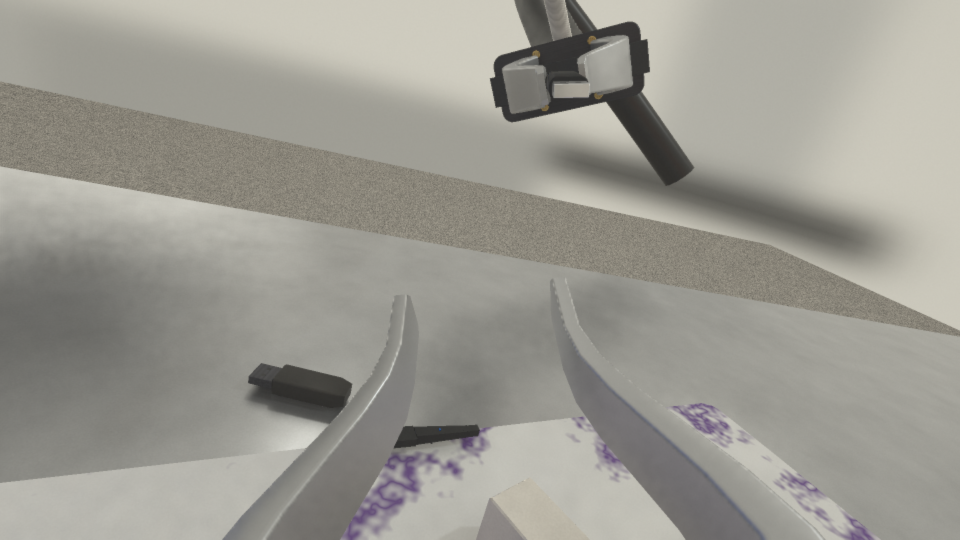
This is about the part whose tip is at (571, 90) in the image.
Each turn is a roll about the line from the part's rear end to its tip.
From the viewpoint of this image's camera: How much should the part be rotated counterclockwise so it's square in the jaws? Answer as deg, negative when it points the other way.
+12
